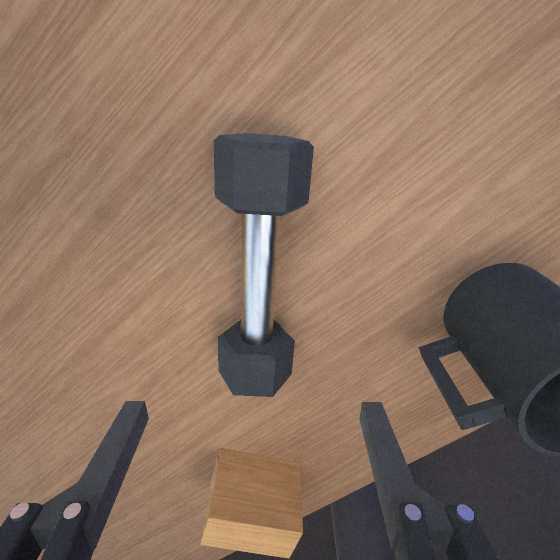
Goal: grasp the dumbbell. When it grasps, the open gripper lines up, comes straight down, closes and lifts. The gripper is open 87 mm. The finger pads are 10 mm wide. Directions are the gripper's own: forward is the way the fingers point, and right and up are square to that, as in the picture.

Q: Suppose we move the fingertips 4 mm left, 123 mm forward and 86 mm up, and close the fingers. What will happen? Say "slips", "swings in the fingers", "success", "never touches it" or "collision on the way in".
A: swings in the fingers

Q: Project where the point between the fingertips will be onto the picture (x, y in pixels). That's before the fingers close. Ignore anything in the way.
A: [257, 149]

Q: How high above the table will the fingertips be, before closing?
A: 17 mm

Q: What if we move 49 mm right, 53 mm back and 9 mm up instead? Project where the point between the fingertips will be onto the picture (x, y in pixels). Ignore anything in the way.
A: [426, 543]

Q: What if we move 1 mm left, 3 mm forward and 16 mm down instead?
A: [252, 433]
